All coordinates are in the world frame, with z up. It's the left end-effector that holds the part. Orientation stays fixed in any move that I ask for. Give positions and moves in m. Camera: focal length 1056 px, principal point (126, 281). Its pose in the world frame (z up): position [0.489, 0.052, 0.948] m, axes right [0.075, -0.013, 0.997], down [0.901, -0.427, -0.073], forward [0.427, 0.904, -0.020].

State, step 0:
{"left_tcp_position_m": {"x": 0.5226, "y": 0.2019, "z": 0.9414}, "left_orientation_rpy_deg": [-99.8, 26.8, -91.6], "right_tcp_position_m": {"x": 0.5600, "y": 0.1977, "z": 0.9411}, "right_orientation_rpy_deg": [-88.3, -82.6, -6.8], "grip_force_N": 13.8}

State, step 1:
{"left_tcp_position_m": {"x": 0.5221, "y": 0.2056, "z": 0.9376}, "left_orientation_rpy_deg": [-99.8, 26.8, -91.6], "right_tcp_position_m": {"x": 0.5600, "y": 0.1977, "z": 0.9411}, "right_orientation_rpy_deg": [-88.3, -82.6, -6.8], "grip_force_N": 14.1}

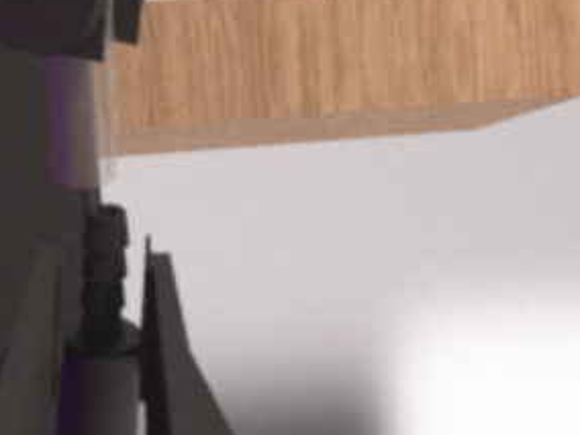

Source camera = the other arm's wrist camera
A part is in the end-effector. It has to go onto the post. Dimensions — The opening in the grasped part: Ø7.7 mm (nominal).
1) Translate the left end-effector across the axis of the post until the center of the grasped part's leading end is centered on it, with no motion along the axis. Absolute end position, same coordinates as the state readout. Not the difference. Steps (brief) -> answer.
Now at {"x": 0.5221, "y": 0.2056, "z": 0.9376}
Move by {"x": 0.0011, "y": -0.0099, "z": 0.0035}
x: 0.5221 + 0.0011 = 0.5232
y: 0.2056 - 0.0099 = 0.1957
z: 0.9376 + 0.0035 = 0.9411
Final answer: {"x": 0.5232, "y": 0.1957, "z": 0.9411}
